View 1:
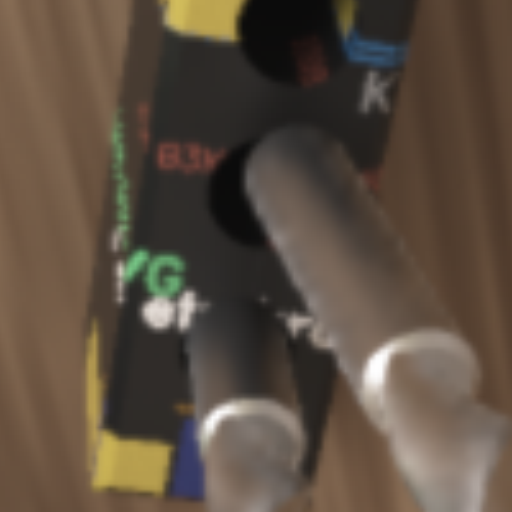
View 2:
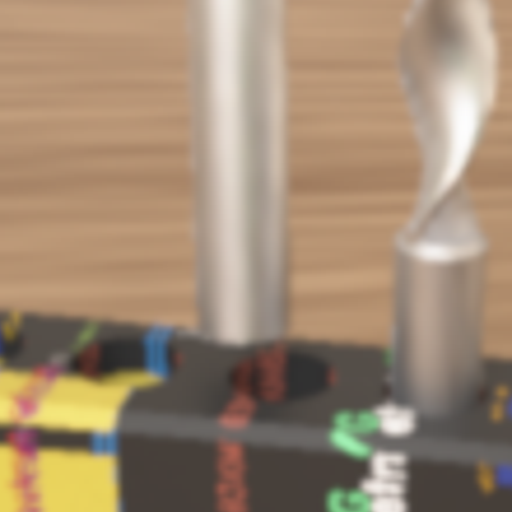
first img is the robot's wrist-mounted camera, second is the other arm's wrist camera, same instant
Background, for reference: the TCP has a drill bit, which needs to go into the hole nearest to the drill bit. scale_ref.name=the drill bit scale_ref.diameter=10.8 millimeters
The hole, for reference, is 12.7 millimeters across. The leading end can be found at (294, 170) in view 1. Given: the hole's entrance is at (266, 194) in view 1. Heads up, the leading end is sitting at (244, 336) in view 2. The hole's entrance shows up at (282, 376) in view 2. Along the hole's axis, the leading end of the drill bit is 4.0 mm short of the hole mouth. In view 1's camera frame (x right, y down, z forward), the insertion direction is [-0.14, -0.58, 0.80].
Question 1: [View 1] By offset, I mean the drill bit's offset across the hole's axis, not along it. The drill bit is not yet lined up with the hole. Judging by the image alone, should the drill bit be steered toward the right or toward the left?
Toward the left
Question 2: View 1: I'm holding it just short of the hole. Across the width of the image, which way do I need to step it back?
To the left.
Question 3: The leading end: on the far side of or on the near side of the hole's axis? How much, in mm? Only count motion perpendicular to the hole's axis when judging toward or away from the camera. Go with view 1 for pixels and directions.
near side, 4.0 mm
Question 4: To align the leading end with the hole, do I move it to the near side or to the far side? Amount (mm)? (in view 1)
far side, 4.0 mm
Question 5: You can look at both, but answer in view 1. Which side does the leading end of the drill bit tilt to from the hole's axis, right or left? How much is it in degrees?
left, 8°
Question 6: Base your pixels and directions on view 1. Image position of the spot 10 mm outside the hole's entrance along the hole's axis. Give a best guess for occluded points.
(274, 236)
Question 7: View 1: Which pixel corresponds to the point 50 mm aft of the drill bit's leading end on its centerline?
(430, 400)
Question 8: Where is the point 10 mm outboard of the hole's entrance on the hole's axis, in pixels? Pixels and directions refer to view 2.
(281, 303)
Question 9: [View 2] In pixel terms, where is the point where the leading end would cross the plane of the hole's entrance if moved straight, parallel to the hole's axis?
(245, 365)
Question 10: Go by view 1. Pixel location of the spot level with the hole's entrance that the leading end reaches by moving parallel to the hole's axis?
(290, 154)
